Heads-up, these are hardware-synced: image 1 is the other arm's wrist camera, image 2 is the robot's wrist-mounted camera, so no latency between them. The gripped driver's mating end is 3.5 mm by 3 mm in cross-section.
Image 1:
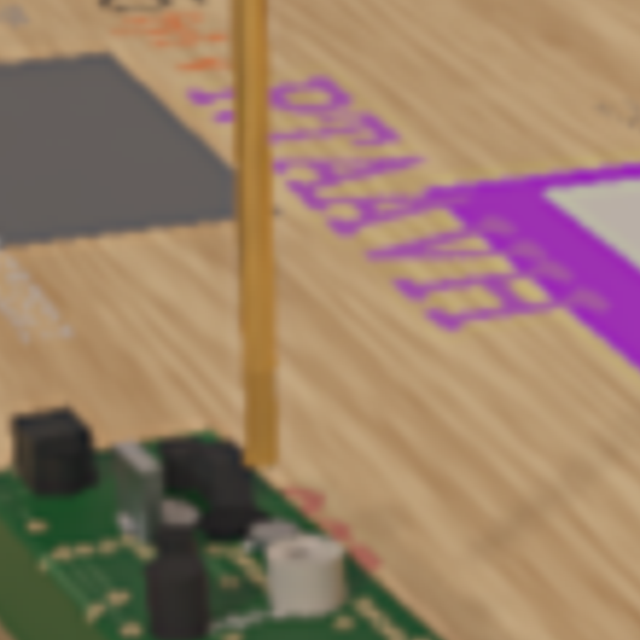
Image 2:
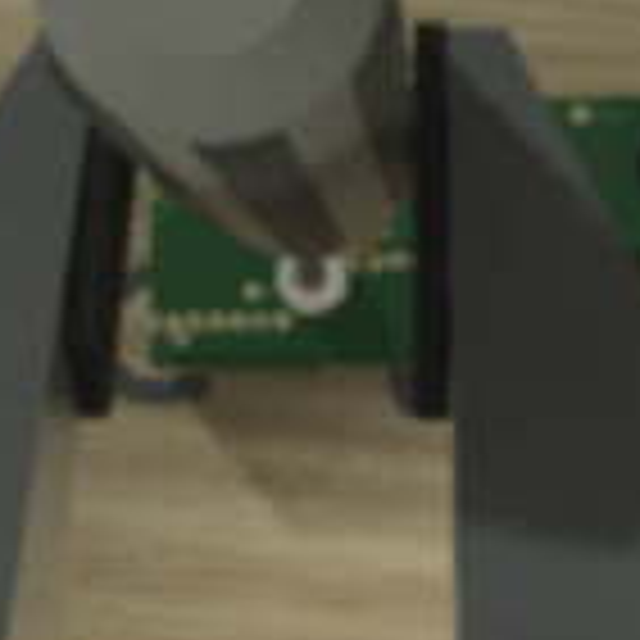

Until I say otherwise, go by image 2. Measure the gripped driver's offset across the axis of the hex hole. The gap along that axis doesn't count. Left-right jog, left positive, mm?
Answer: 5 mm
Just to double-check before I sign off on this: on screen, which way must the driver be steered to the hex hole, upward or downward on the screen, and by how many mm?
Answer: Downward, 2 mm
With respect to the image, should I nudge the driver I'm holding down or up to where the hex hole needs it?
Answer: down
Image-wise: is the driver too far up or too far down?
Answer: Too far up
